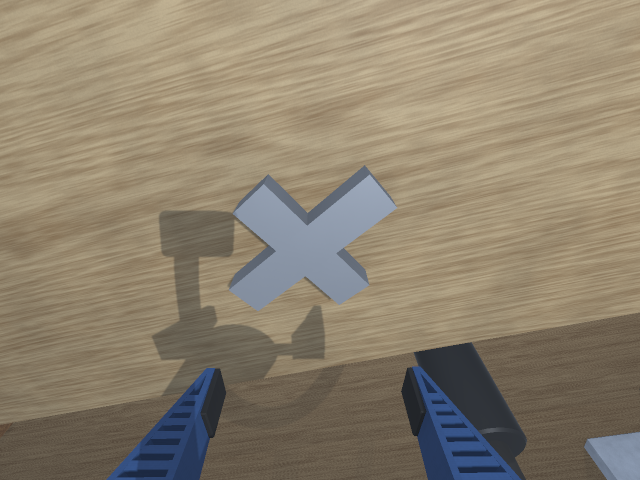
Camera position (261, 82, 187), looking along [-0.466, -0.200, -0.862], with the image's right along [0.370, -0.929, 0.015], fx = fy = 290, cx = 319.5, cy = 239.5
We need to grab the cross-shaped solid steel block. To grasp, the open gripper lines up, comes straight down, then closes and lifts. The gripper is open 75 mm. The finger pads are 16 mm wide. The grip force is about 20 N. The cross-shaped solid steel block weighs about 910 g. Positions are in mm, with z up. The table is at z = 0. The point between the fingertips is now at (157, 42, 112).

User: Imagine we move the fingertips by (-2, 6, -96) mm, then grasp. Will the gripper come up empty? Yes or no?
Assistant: No

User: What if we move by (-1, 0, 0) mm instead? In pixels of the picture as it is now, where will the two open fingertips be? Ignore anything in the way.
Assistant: (223, 381) and (402, 380)

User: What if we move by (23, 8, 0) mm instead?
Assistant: (214, 339) and (415, 338)

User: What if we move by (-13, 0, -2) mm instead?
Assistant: (218, 393) and (388, 392)

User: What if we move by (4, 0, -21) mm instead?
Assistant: (238, 333) and (396, 332)

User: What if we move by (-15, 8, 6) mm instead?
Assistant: (193, 411) and (373, 409)

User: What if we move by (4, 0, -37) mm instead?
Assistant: (244, 309) and (388, 309)

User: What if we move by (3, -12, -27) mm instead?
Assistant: (264, 331) and (414, 331)
